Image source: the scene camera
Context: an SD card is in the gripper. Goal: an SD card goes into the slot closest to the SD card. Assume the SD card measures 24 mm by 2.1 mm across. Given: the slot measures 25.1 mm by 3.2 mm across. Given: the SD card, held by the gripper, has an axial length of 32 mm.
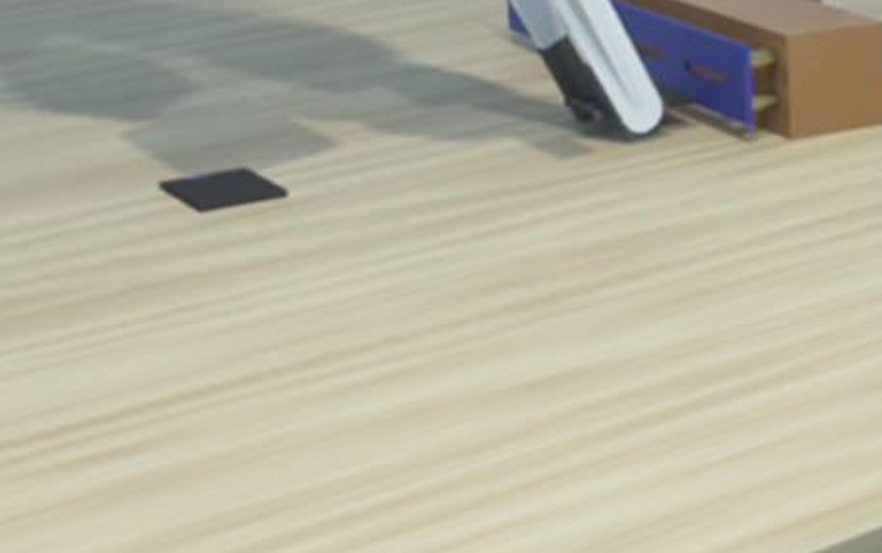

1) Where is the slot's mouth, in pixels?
x=704, y=72
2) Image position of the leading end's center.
x=680, y=93
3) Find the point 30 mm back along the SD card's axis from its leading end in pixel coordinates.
x=585, y=107
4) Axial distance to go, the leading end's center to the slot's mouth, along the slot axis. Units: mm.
2.3 mm
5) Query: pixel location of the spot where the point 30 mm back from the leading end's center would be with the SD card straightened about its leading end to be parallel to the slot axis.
x=587, y=107
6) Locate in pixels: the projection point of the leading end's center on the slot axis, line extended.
x=697, y=73
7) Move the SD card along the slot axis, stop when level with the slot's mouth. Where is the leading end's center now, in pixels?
x=687, y=92
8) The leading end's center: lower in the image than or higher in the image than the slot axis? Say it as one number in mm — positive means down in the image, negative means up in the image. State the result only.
4.8
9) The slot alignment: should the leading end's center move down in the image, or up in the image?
up
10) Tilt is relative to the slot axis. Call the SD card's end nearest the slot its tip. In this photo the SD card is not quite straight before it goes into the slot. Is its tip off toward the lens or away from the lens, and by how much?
Toward the lens, 2°
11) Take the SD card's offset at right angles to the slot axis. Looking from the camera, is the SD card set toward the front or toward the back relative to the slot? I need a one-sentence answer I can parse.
It is set toward the back.
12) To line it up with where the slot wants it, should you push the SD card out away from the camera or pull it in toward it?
Pull in
